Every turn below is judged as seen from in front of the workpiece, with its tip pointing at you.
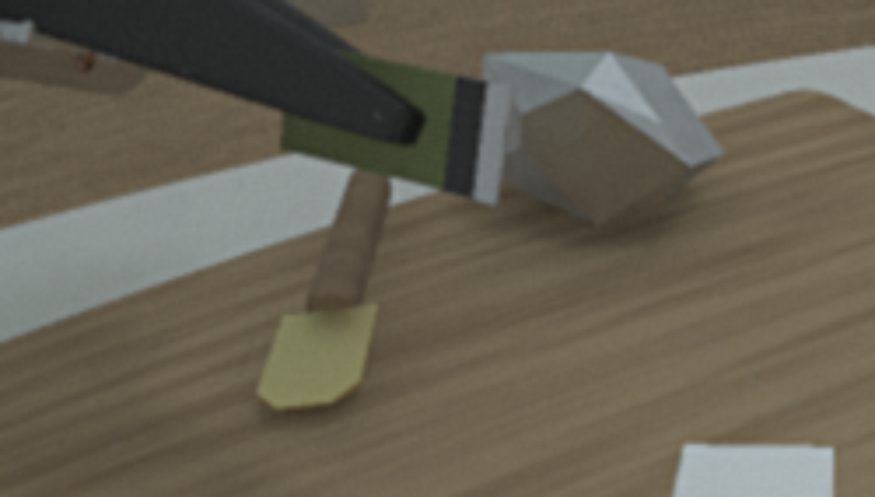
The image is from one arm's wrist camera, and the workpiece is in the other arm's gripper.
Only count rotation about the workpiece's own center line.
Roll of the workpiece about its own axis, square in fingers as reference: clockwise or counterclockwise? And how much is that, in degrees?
counterclockwise, 15 degrees
